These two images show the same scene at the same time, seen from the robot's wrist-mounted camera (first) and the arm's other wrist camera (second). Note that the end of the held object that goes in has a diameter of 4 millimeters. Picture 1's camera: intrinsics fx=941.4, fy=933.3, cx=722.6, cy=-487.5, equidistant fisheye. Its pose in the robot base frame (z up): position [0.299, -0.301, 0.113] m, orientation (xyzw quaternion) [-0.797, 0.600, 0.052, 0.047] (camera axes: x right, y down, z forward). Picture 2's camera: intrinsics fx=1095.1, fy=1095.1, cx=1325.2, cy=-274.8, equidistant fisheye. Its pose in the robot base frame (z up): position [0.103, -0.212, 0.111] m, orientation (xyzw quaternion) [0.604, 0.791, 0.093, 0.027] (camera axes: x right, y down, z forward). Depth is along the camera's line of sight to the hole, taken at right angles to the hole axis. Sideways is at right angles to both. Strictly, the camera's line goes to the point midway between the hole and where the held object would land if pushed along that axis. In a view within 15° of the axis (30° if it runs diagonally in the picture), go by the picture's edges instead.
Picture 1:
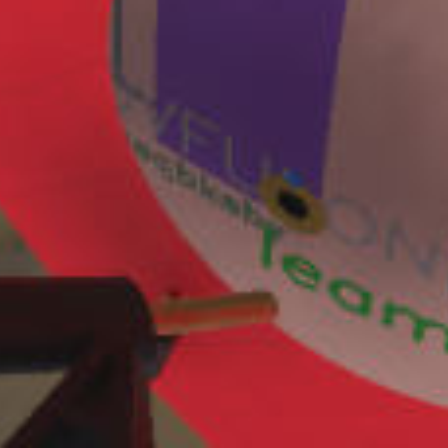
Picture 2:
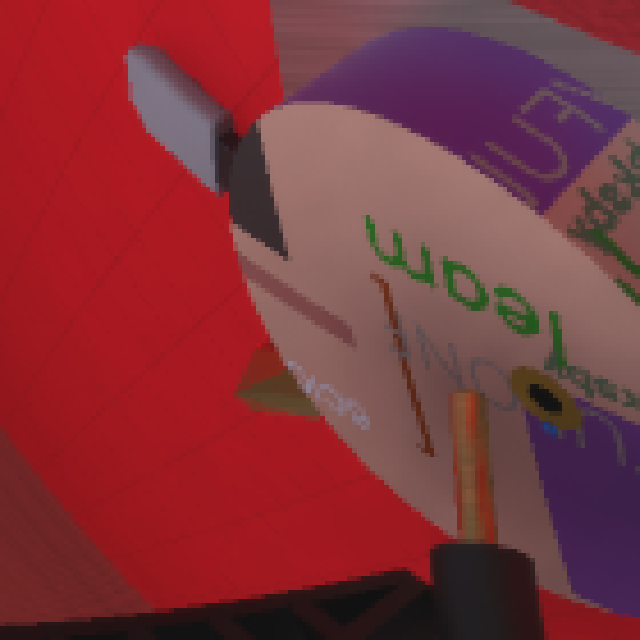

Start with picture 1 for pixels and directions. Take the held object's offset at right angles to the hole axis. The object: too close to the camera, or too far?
Too far

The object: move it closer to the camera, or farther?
Closer

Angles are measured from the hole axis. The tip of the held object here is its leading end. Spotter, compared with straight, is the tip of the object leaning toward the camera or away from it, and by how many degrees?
Away from the camera, 5°

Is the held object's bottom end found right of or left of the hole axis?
right

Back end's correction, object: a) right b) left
a

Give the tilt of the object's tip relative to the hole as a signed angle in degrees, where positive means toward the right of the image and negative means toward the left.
+33°

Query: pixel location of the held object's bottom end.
(272, 304)

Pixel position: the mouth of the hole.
(292, 204)

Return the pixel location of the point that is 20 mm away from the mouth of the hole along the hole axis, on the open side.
(202, 303)

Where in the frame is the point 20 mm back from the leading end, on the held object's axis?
(117, 321)

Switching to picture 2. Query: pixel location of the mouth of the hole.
(545, 399)

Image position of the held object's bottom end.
(468, 393)

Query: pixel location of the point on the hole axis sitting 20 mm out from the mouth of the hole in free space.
(462, 521)

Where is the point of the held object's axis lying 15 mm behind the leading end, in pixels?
(478, 530)

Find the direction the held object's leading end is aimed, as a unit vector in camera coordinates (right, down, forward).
[-0.46, -0.51, 0.72]

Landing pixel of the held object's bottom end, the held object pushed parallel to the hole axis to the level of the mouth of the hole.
(512, 336)

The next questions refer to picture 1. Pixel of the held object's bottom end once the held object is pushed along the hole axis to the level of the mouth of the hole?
(311, 257)

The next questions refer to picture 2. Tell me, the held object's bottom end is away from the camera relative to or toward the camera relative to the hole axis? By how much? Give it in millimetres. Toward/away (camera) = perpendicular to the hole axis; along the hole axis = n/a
6 mm toward

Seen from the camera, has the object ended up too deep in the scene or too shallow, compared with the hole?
Too shallow
